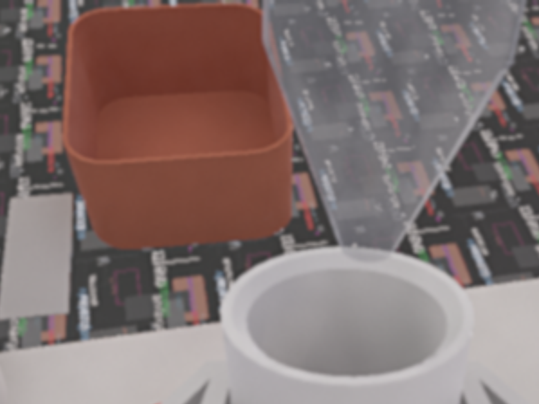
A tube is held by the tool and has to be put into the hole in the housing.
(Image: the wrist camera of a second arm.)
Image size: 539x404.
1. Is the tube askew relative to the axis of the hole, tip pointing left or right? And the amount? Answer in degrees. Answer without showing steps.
Left, 3°

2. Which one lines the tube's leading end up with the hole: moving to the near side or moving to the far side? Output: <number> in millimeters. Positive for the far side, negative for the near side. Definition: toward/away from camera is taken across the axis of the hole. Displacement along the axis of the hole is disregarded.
-1.9

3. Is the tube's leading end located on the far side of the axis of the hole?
Yes

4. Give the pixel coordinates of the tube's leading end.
(366, 250)

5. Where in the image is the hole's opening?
(347, 306)

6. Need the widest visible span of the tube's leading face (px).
50 px

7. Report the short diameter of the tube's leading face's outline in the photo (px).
24 px

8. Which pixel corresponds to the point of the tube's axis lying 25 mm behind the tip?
(387, 51)

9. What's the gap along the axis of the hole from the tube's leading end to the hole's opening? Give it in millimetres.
8.2 mm

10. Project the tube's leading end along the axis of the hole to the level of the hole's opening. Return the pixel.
(364, 300)

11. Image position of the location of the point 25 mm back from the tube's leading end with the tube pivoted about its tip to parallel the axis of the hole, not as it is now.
(377, 51)

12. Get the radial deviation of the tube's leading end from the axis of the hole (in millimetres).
3.1 mm
